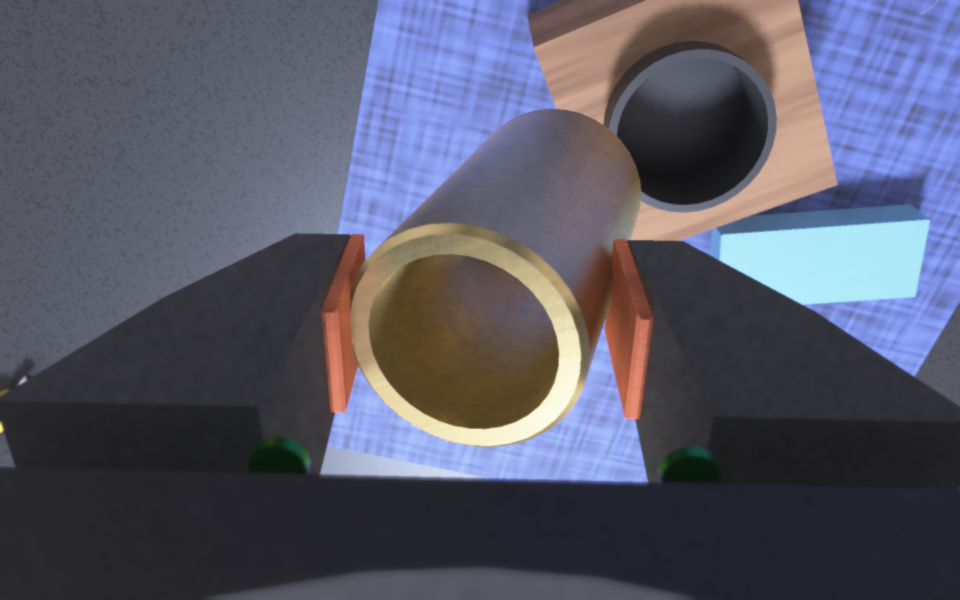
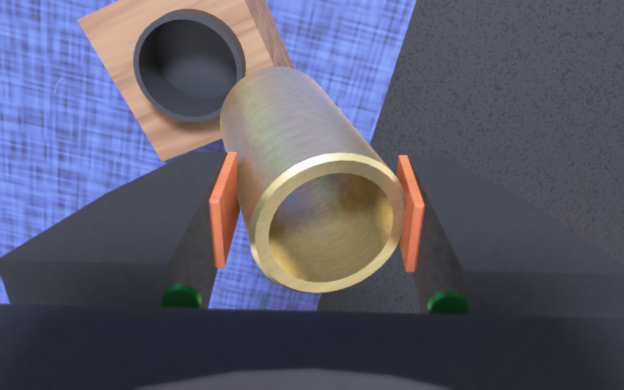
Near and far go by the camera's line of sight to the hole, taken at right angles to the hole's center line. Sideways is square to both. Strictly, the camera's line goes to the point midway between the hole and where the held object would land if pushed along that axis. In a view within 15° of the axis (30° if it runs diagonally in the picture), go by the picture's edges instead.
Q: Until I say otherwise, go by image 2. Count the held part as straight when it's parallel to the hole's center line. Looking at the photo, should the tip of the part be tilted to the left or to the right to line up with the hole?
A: To the right.

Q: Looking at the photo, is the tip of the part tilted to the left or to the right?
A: To the left.

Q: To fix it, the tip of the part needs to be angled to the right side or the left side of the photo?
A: It needs to be angled to the right side.

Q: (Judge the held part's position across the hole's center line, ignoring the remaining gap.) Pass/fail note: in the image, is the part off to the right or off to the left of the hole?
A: Off to the right
